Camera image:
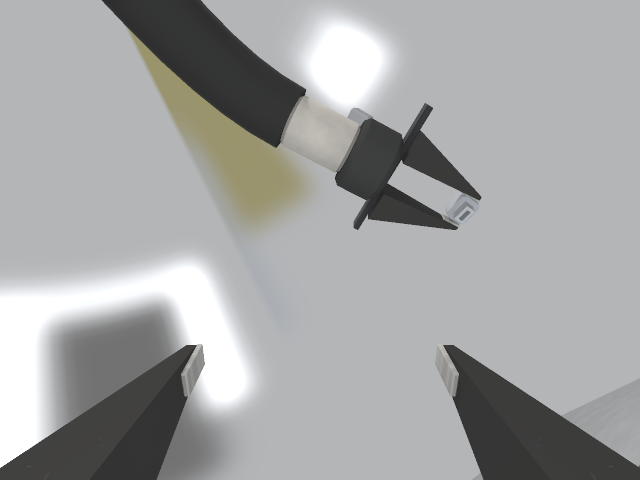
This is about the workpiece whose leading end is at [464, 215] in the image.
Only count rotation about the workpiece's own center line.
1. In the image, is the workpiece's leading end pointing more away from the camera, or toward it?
Toward
